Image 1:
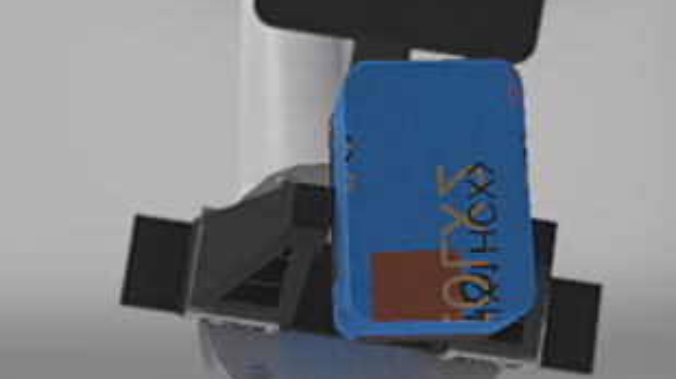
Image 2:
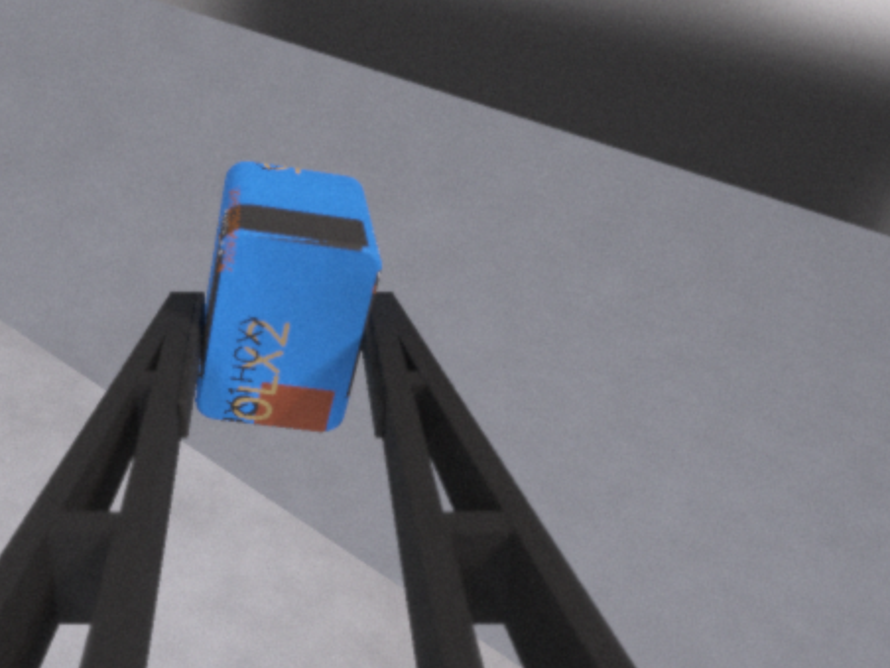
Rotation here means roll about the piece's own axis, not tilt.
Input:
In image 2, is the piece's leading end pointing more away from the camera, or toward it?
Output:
away
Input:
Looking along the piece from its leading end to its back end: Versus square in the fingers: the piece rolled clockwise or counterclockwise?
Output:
counterclockwise
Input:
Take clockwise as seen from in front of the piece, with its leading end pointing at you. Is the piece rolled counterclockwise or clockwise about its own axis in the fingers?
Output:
counterclockwise
